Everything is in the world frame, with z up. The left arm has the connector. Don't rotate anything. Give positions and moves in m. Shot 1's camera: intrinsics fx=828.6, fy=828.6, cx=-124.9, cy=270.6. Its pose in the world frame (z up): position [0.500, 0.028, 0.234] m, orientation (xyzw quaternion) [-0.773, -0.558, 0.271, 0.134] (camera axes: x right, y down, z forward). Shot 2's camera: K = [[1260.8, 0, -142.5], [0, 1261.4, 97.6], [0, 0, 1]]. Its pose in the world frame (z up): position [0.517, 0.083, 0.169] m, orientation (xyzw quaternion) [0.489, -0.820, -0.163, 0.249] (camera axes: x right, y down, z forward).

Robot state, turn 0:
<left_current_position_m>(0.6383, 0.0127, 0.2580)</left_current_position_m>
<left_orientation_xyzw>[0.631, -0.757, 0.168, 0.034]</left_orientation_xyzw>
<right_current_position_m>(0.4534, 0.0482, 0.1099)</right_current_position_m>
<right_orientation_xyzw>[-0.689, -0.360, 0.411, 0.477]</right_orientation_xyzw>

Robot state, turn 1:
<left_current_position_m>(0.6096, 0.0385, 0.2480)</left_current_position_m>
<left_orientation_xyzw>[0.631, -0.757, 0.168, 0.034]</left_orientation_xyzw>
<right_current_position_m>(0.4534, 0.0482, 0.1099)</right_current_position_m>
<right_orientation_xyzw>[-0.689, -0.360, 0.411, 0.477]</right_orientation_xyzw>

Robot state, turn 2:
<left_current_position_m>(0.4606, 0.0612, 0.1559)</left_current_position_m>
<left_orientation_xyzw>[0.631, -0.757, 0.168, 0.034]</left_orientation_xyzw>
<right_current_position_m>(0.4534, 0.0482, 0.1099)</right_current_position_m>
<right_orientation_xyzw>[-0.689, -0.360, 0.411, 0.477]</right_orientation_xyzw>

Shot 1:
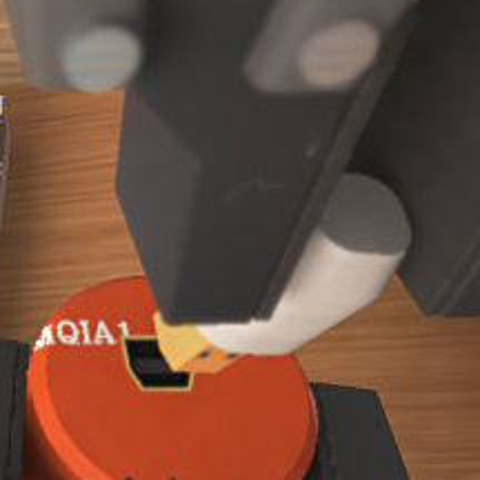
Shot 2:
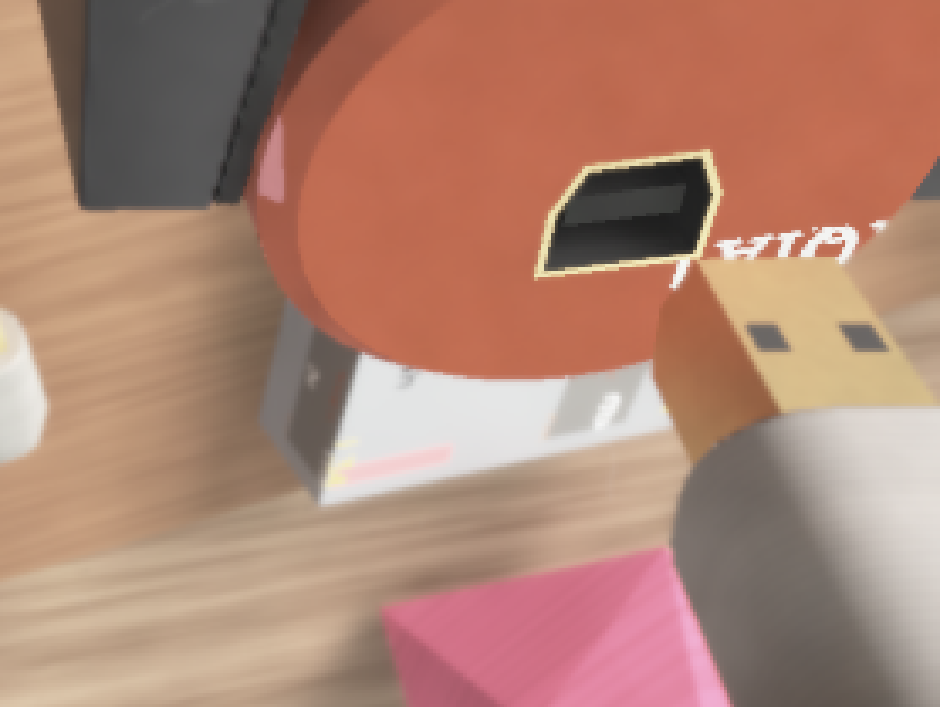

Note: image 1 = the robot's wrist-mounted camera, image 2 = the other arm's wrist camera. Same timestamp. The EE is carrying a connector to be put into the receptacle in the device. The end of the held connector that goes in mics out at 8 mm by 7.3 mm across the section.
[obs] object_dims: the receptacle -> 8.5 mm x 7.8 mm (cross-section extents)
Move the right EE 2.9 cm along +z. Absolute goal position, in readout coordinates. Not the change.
(0.4534, 0.0482, 0.1389)
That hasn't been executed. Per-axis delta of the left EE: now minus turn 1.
(-0.1490, 0.0227, -0.0921)
